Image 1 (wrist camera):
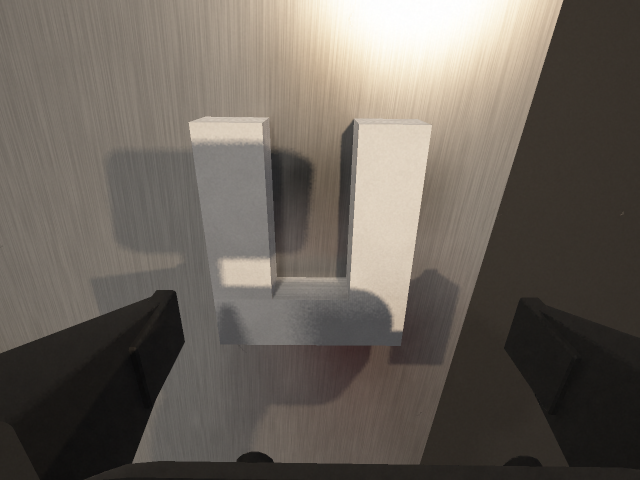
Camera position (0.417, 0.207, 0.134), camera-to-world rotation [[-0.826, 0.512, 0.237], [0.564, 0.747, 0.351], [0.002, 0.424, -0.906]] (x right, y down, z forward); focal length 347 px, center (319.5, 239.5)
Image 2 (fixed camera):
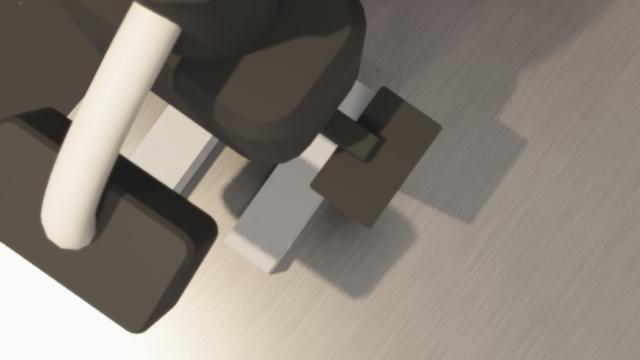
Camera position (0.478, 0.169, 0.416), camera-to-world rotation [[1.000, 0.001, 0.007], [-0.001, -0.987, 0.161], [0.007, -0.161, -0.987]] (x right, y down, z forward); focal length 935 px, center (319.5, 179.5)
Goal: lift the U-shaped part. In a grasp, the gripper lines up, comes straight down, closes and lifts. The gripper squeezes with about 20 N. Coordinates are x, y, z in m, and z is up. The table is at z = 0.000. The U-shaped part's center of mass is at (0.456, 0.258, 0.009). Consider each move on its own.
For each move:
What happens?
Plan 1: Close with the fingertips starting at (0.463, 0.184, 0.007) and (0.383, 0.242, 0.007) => It's held firmly, and lifts cleanly.
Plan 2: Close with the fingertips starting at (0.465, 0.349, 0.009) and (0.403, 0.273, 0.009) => A finger catches its edge, and pushes it aside.
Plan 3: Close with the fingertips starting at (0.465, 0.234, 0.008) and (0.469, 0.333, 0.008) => A finger hits the U-shaped part on the way in.
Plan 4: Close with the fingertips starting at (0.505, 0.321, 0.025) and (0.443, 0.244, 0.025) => The fingers miss it, and close on air.
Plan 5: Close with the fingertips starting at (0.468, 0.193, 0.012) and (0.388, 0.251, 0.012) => It's held firmly, and lifts cleanly.
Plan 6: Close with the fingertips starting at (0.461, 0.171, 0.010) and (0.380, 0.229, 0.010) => The fingers miss it, and close on air.
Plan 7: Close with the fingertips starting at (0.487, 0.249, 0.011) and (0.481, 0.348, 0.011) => A finger hits the U-shaped part on the way in.
